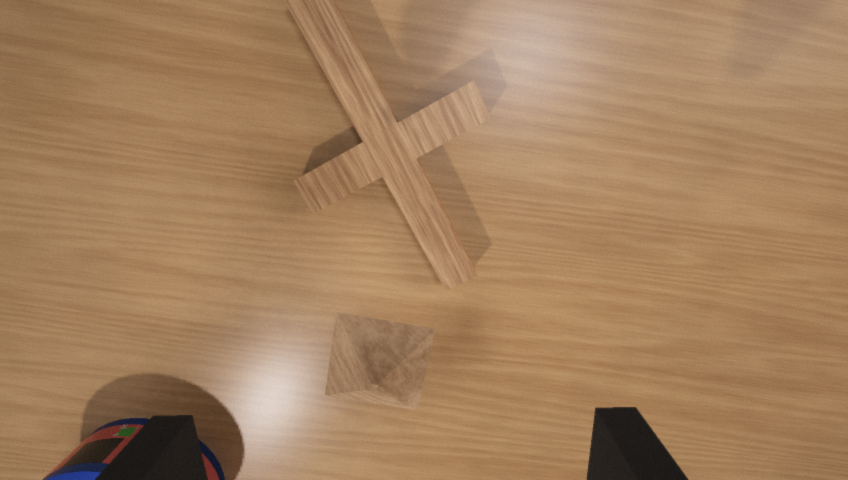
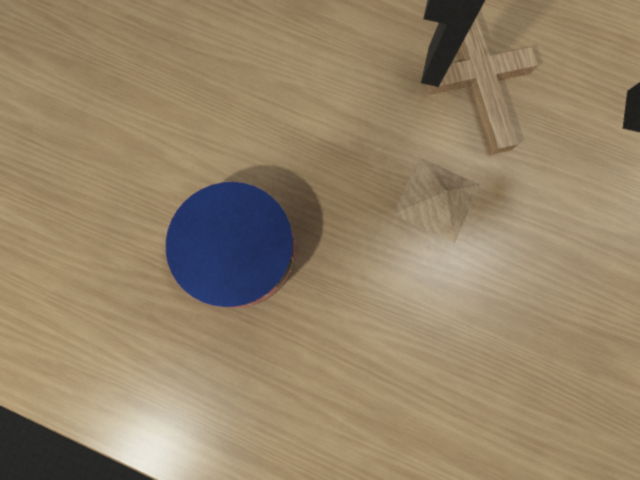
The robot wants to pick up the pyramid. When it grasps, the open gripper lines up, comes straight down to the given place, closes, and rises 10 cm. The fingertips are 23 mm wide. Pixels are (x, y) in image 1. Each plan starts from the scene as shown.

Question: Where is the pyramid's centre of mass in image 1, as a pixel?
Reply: [377, 368]

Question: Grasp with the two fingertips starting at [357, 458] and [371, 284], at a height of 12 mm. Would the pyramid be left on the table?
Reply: Yes.

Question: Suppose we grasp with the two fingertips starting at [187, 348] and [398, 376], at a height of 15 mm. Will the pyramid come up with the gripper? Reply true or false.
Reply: false
